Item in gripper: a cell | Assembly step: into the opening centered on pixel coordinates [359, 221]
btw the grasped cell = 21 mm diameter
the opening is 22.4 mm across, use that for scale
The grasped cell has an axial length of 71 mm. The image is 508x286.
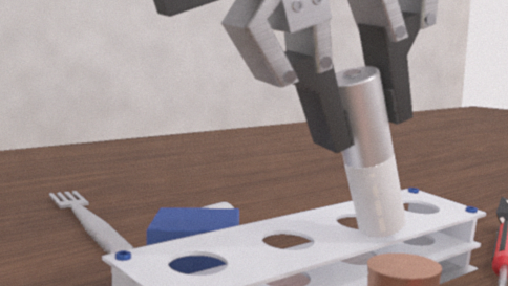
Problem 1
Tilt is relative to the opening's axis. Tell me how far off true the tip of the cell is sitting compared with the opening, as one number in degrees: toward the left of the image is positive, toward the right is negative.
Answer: -16°
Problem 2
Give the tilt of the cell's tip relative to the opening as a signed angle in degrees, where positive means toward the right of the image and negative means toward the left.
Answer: +16°
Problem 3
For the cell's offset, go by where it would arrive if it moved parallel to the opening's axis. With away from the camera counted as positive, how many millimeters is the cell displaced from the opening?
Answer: -14.0 mm
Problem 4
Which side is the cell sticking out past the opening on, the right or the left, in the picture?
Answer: right
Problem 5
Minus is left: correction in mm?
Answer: -10.3 mm
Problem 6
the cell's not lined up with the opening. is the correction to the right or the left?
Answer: to the left
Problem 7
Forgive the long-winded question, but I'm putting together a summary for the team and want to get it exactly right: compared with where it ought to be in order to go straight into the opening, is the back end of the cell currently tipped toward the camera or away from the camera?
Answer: Toward
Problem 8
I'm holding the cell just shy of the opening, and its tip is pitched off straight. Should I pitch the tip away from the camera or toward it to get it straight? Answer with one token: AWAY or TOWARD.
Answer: TOWARD
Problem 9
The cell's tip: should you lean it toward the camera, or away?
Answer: toward
